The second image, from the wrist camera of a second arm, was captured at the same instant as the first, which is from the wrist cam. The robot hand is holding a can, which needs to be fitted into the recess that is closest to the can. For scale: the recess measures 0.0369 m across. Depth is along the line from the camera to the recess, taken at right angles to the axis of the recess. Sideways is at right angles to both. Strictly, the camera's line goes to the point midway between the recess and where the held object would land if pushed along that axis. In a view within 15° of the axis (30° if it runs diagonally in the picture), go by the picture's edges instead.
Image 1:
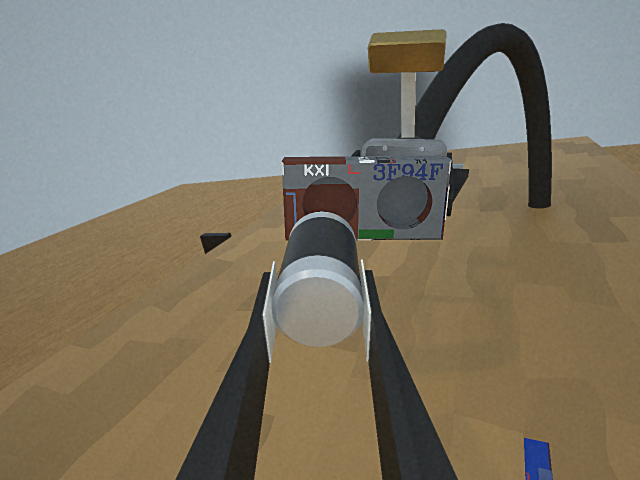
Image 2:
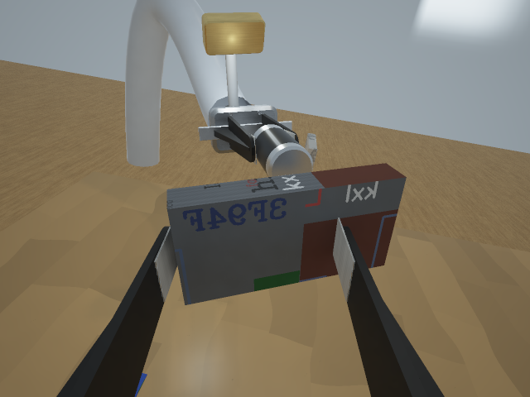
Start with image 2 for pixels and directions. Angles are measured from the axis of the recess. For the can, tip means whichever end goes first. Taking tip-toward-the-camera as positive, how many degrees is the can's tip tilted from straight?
3 degrees
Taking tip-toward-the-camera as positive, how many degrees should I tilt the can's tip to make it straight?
-3 degrees
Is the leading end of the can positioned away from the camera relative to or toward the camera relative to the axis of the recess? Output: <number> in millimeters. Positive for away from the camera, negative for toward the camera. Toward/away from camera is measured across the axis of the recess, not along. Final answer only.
4.0
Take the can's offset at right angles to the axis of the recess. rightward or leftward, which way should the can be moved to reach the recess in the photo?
leftward
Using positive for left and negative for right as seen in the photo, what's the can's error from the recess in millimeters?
-2.0 mm
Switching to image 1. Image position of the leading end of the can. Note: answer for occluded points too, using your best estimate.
(322, 241)
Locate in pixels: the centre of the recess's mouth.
(329, 204)
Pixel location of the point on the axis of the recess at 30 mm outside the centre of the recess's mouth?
(329, 217)
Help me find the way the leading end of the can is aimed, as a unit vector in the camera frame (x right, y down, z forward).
[0.04, -0.40, 0.92]
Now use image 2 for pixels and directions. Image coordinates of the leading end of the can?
(291, 169)
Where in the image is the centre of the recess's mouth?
(323, 215)
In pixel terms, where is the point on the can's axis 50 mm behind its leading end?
(273, 147)
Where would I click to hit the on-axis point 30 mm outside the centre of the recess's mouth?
(303, 189)
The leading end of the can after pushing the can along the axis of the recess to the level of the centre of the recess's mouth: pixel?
(329, 217)
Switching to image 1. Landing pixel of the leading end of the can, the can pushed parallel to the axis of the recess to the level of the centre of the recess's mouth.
(323, 207)
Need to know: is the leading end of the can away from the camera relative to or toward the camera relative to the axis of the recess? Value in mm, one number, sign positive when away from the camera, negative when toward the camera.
2.2
